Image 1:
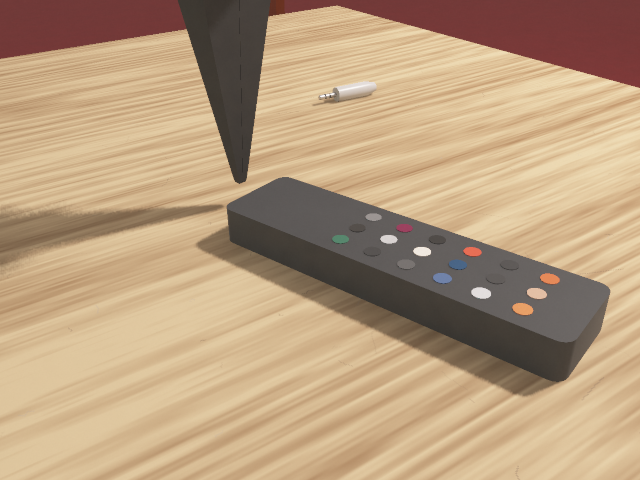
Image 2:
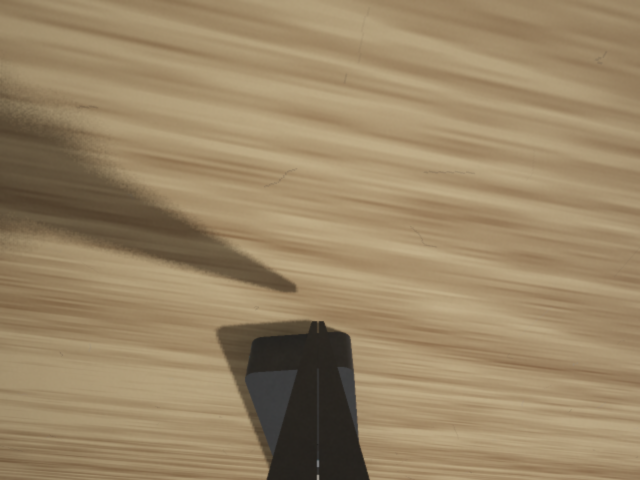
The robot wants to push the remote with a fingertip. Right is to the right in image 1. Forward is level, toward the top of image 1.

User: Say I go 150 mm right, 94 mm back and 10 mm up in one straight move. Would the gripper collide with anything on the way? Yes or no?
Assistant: Yes
